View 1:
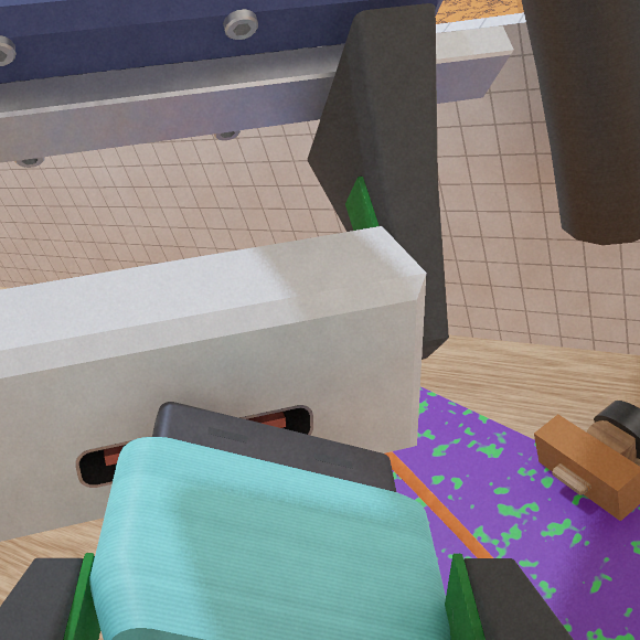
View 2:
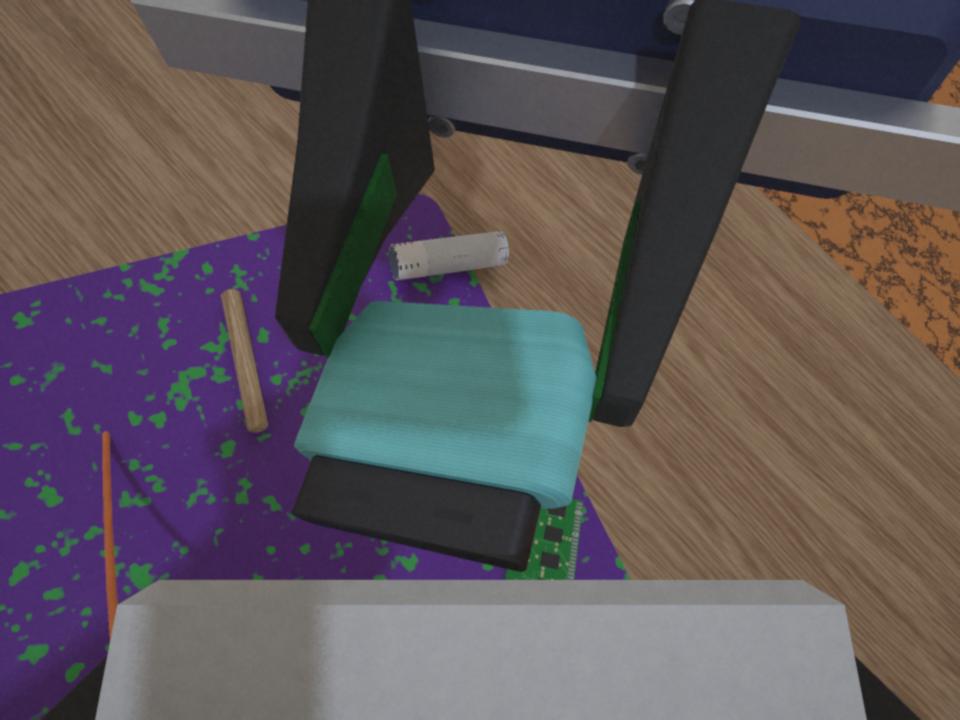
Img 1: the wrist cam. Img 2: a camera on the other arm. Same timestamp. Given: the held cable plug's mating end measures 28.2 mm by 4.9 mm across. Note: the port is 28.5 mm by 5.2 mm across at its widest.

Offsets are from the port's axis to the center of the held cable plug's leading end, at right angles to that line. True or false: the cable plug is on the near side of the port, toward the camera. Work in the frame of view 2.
True
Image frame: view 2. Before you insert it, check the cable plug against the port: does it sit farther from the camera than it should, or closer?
Closer
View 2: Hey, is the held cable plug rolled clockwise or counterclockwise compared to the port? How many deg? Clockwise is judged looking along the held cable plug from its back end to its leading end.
Clockwise, 20.3°
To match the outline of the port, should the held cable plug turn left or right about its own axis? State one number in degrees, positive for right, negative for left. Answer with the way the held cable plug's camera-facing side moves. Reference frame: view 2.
20.3
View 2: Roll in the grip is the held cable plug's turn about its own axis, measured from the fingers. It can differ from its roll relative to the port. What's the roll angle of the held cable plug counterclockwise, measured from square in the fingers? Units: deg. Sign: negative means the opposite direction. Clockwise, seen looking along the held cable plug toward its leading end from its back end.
-18.2
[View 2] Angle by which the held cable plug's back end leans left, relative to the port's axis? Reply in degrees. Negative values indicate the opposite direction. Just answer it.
-15.1
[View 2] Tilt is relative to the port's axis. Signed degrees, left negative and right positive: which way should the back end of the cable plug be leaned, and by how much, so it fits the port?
-15.1°
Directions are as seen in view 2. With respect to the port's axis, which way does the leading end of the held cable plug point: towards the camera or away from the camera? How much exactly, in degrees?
Towards, 0.8°
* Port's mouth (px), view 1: (198, 445)
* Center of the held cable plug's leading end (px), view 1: (274, 441)
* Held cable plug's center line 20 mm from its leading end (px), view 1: (276, 595)
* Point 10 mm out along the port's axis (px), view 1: (214, 506)
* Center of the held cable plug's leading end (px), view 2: (401, 541)
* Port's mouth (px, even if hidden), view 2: (478, 589)
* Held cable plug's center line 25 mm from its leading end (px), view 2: (463, 339)
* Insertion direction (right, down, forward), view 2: [0.00, 0.93, -0.38]
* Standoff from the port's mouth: 4.8 mm
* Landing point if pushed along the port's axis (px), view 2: (399, 588)
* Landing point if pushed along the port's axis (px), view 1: (263, 415)
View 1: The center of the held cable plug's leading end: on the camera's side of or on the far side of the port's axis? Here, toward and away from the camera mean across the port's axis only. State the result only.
Camera's side
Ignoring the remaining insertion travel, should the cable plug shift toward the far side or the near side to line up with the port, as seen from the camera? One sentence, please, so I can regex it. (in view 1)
It should shift toward the far side.
